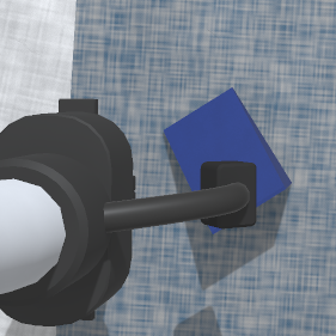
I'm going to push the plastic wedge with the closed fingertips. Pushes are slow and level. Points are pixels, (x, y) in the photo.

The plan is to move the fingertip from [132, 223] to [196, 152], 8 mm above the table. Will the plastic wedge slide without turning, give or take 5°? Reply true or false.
false
